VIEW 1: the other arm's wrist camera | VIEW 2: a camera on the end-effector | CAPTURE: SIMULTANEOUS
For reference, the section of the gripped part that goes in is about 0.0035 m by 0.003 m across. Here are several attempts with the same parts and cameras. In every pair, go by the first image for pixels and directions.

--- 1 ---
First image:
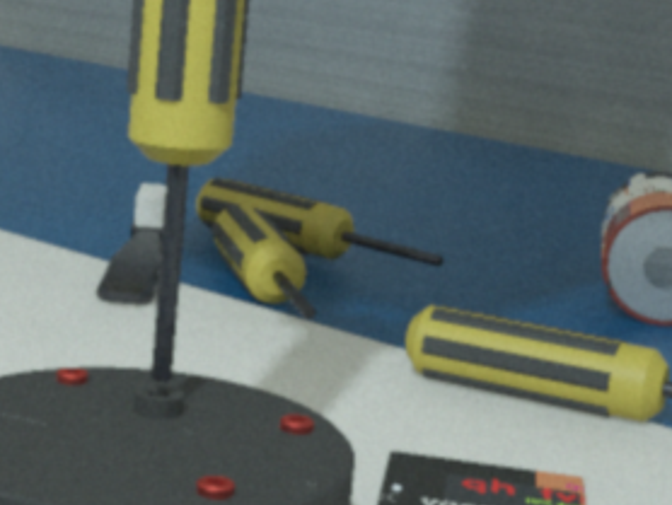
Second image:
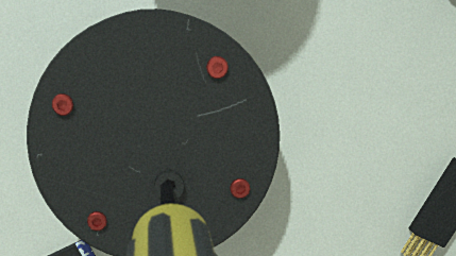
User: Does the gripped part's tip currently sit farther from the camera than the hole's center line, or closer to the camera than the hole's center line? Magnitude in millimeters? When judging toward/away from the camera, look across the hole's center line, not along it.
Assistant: Closer, 1 mm
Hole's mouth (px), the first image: [159, 392]
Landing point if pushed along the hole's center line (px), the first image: [160, 395]

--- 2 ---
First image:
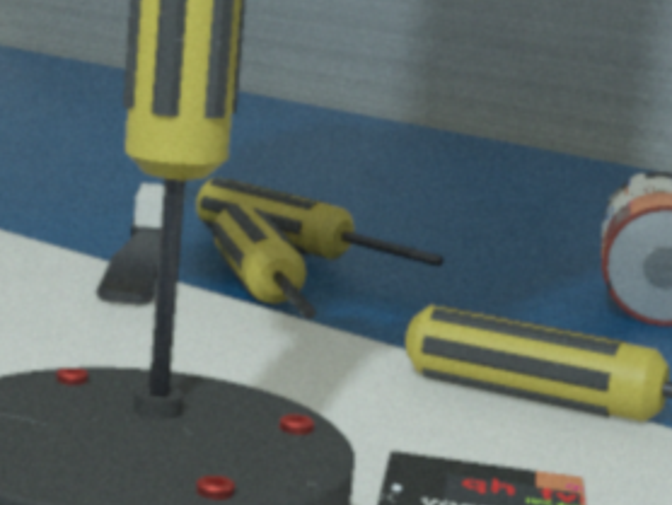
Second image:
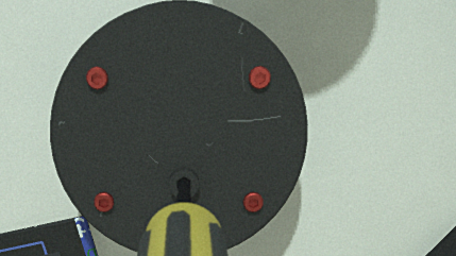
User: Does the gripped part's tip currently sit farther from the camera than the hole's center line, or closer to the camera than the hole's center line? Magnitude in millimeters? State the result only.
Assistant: 0 mm
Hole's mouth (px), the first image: [159, 392]
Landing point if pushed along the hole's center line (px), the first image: [159, 392]

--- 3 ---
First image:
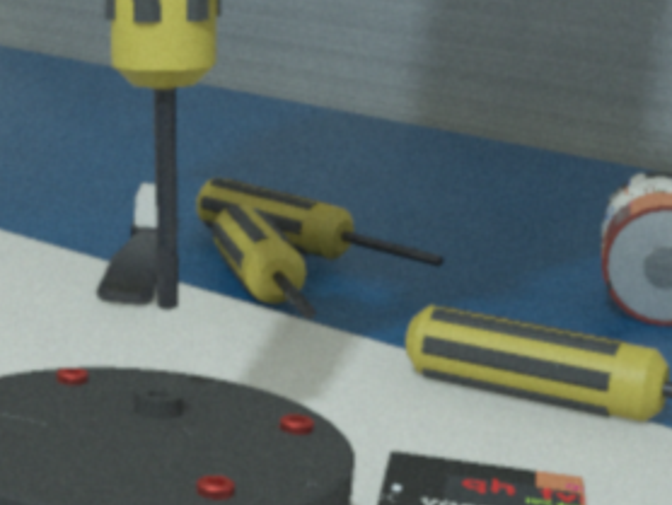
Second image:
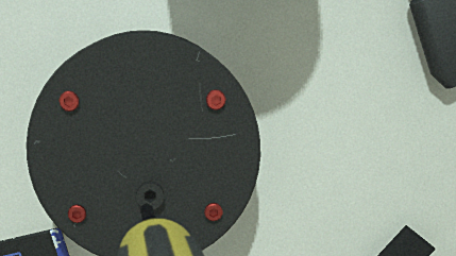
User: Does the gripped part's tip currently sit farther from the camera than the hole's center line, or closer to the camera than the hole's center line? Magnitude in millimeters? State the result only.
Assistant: Closer, 1 mm
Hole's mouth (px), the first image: [159, 392]
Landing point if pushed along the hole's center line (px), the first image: [161, 395]

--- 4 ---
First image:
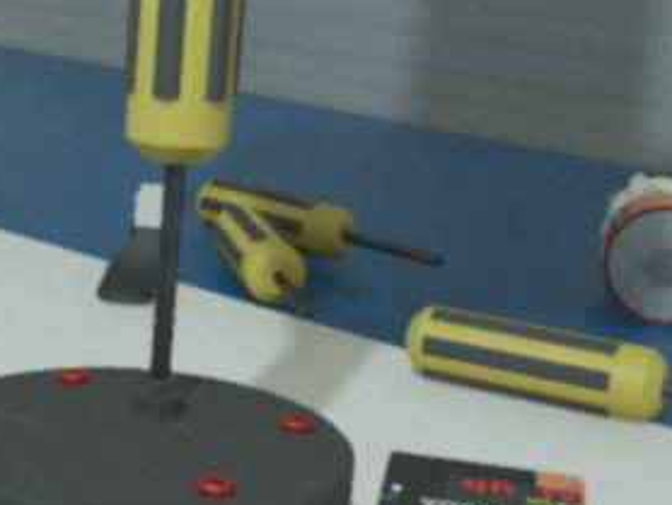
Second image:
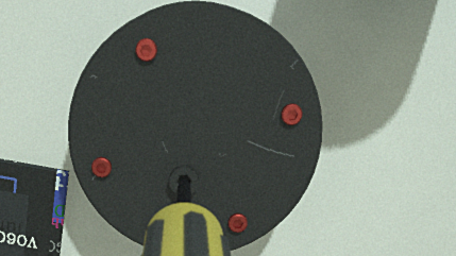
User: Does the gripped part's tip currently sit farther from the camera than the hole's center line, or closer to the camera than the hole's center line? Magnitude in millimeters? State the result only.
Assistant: 0 mm
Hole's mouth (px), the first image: [159, 392]
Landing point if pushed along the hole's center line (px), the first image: [158, 392]

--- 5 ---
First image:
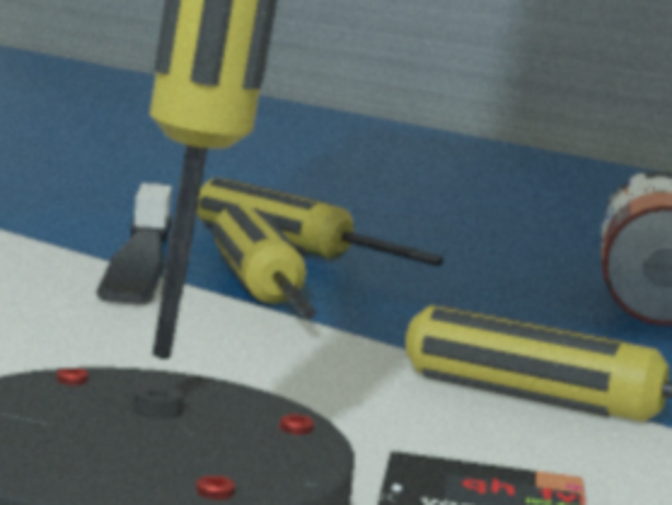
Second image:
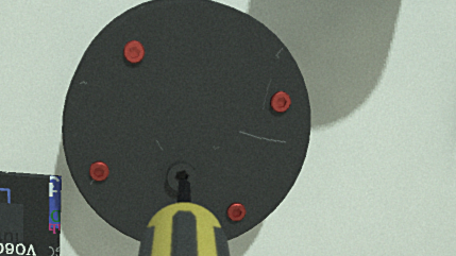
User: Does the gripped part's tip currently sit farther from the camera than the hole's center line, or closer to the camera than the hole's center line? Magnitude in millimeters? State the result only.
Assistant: 0 mm
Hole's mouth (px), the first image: [159, 392]
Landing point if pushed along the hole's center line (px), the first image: [158, 392]

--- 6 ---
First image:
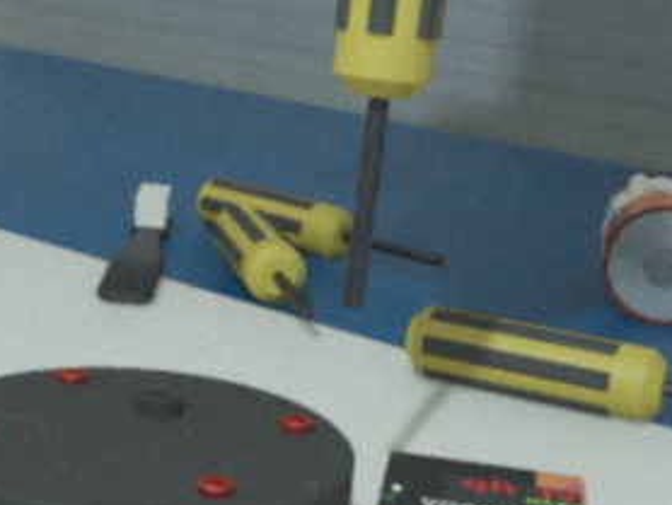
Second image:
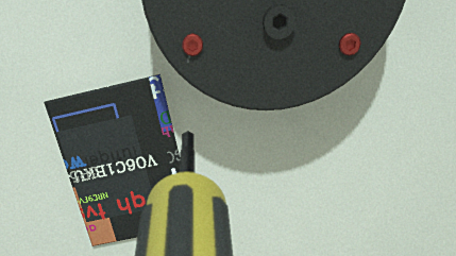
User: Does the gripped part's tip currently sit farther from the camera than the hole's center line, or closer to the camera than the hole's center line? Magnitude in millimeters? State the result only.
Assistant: Farther, 15 mm
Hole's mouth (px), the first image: [159, 392]
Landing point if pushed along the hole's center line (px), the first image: [345, 381]
